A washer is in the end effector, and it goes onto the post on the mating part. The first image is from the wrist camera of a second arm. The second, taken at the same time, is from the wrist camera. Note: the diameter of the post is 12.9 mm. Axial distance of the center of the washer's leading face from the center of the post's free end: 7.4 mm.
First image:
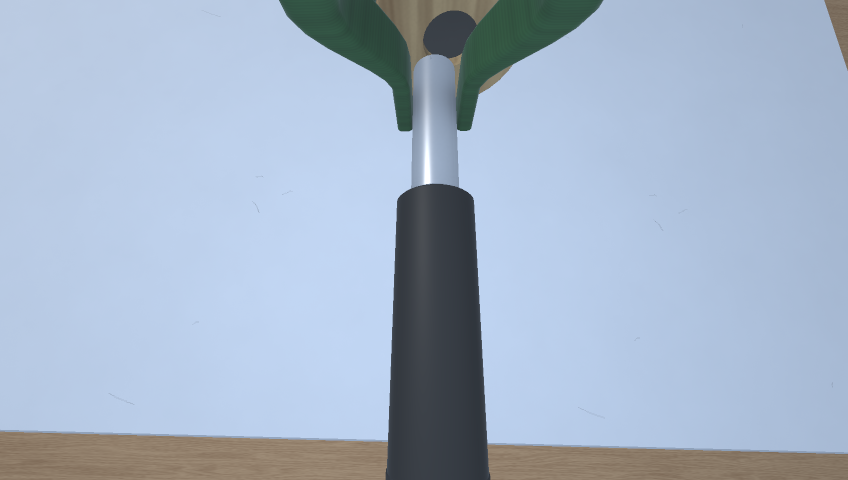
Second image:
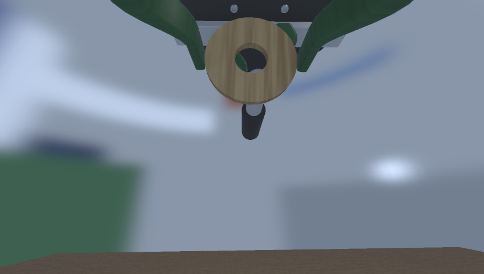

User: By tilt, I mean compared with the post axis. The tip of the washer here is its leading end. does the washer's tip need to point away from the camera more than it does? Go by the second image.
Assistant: no

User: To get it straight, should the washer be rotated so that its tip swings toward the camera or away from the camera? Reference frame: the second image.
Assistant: Toward the camera

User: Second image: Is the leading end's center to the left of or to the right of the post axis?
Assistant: left

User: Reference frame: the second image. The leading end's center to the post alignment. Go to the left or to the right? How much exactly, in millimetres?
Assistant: right, 5.4 mm

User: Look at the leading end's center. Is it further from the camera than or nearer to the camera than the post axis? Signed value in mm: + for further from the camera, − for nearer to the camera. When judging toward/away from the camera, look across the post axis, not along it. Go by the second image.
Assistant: +3.0

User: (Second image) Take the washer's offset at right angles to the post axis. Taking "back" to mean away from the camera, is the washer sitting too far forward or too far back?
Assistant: too far back

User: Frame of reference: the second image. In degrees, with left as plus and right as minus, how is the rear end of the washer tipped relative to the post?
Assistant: -4.2°

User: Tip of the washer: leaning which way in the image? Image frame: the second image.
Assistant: Left
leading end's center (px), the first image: (450, 40)
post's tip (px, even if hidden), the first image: (434, 68)
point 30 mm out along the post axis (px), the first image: (433, 3)
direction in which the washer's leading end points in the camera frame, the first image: [0.05, 0.91, -0.42]
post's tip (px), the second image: (258, 76)
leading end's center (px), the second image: (250, 62)
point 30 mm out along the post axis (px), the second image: (265, 32)
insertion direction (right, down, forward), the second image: [0.03, 0.27, 0.96]
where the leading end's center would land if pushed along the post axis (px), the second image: (249, 70)
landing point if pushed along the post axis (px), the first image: (451, 58)
